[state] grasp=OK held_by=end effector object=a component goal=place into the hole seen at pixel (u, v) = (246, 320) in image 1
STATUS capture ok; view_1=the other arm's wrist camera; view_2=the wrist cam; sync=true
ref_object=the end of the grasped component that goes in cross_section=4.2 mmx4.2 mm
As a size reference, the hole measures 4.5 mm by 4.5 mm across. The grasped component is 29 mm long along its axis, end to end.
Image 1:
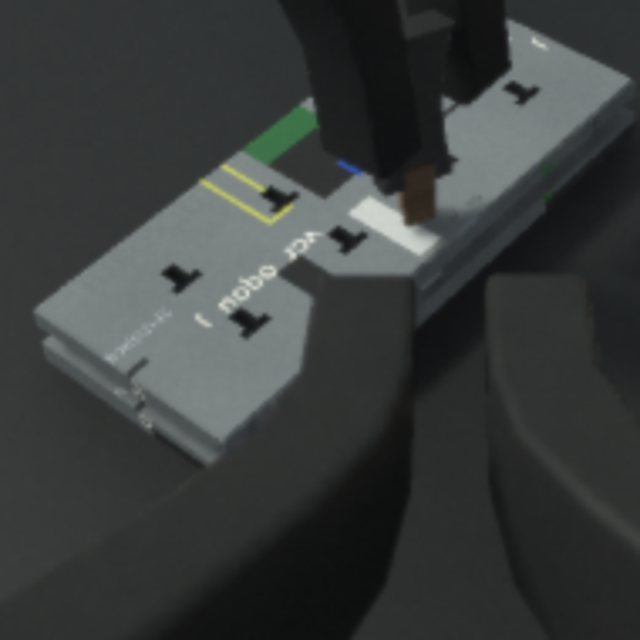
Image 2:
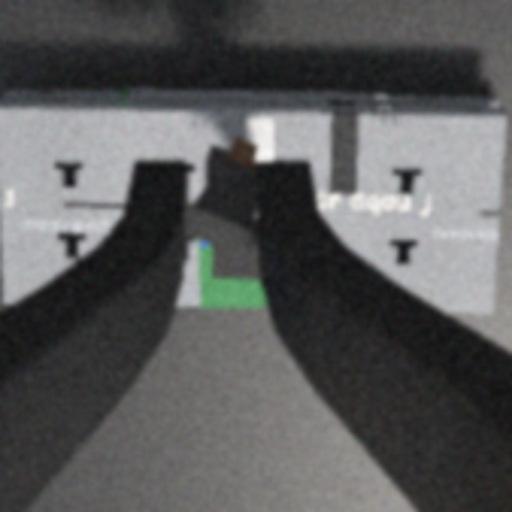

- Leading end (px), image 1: x=413, y=213
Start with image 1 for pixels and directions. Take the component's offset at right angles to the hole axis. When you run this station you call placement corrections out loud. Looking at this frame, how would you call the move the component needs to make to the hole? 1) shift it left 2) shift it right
1
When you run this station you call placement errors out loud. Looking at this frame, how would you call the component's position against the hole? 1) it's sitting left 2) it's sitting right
2
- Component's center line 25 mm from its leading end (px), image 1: x=412, y=55
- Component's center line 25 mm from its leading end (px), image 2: x=222, y=219
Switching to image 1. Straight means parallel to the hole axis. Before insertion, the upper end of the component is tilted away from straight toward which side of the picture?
Right
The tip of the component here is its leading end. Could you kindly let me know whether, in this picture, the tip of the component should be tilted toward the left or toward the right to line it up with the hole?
The tip should be tilted toward the right.
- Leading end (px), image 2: x=243, y=151
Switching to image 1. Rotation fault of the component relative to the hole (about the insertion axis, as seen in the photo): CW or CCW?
CW
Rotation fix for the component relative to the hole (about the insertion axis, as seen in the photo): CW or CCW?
CCW
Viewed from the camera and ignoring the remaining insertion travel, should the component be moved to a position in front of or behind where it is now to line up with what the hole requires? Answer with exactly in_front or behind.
in_front
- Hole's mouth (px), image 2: x=406, y=181
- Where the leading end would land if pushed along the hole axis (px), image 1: x=413, y=218
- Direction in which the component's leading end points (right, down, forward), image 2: [0.12, -0.23, 0.97]
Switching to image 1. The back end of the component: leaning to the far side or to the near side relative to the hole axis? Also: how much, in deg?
Far side, 3°
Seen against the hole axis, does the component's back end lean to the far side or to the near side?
Far side
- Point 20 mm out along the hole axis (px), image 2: x=424, y=238
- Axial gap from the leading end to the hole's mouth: 0.0008 m
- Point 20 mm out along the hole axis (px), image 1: x=225, y=201
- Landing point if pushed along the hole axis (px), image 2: x=243, y=149
